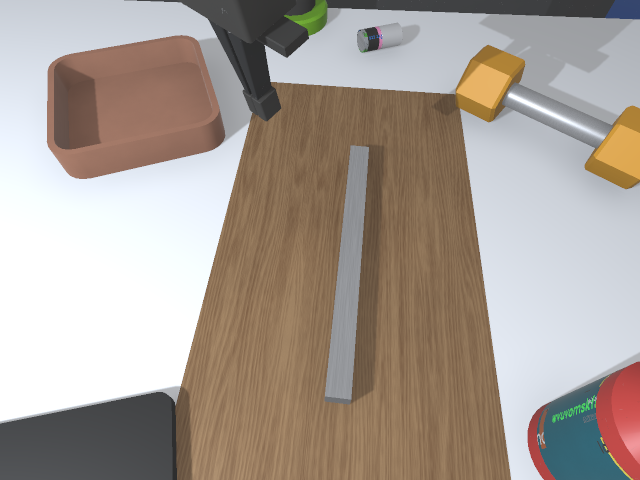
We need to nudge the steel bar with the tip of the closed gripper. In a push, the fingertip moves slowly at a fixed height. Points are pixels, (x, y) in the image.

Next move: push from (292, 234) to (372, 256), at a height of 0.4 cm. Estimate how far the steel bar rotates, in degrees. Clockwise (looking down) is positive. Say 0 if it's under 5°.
17
